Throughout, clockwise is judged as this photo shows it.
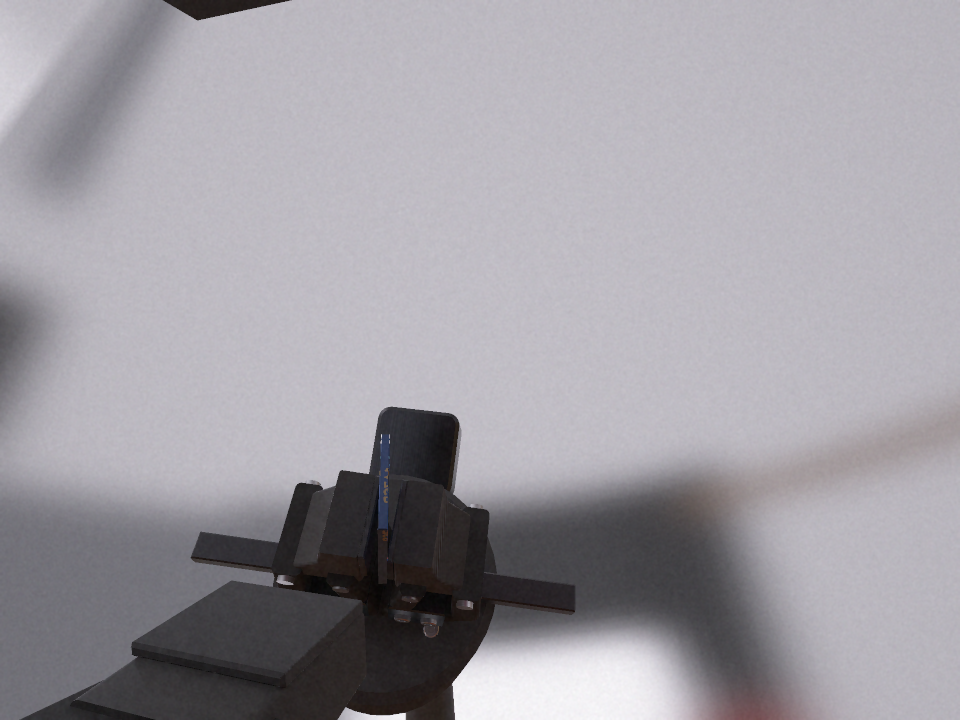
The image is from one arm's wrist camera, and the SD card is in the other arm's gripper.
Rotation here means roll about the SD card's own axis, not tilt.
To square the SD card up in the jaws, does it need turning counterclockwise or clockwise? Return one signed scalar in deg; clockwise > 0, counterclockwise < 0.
9.9
